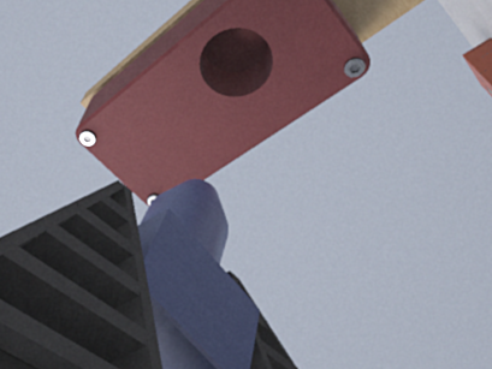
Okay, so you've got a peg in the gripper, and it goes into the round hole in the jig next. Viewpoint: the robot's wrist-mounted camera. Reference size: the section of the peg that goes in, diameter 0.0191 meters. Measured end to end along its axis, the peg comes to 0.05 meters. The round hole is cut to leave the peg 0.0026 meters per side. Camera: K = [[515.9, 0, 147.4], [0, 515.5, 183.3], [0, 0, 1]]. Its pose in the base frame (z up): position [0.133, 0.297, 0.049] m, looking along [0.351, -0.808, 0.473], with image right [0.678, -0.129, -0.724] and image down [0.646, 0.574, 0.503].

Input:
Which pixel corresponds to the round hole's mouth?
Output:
(235, 63)
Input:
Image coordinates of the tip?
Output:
(197, 196)
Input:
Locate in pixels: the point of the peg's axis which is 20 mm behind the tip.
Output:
(177, 248)
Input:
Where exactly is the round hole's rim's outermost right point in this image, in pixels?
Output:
(273, 63)
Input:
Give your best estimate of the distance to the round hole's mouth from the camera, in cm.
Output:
18.0 cm
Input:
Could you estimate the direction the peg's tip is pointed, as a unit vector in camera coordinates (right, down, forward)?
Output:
[0.30, -0.53, 0.79]
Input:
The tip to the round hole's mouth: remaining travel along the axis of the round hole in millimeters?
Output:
65 mm
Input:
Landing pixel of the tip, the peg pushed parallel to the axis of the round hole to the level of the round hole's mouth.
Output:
(207, 84)
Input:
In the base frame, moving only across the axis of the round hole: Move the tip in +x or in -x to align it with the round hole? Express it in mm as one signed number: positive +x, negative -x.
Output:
0
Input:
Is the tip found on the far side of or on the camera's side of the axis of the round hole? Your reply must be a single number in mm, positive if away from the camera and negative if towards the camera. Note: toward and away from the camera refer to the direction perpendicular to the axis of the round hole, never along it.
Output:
8
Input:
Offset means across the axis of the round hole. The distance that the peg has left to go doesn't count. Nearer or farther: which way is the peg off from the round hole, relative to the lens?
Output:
Farther
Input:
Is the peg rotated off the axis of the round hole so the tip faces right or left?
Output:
Right
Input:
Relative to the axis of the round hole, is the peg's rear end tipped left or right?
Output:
Left
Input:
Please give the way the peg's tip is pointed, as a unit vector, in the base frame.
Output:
[0.14, -0.98, -0.11]
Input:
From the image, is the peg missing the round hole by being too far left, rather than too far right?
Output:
Yes
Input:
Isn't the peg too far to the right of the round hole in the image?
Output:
No
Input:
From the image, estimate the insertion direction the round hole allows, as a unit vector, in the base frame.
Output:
[0.00, -1.00, 0.00]
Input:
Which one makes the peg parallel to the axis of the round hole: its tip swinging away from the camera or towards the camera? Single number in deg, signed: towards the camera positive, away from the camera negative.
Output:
2
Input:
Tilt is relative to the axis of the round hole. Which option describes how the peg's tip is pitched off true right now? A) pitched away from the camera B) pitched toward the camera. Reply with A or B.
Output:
A
